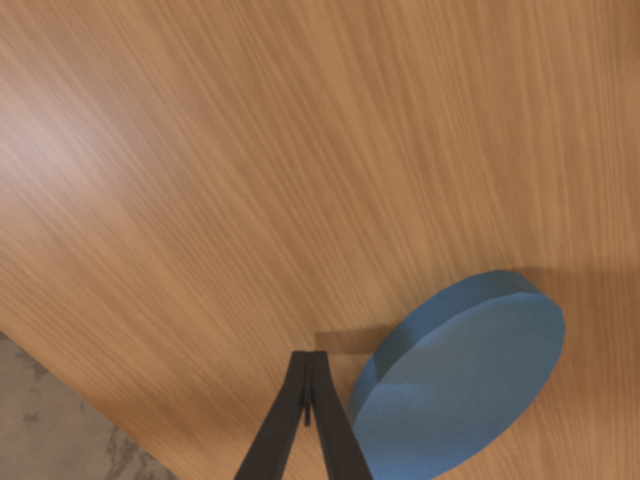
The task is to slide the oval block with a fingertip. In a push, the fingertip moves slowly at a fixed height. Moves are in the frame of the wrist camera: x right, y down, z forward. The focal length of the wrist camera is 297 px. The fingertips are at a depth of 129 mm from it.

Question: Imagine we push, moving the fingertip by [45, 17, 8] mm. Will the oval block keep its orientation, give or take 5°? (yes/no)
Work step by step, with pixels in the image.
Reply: The push goes from [309, 362] to [408, 391].
In the image, it goes mostly right.
The center of mass is at [435, 395]. Projected to the push's height, it's at [437, 399].
The push's line passes through the center of mass.
Pushing right, through the center of mass, slides it with almost no turn.
Answer: yes

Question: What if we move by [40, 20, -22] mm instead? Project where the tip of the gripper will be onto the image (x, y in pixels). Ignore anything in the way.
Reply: [419, 442]

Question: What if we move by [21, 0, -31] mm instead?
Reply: [371, 401]
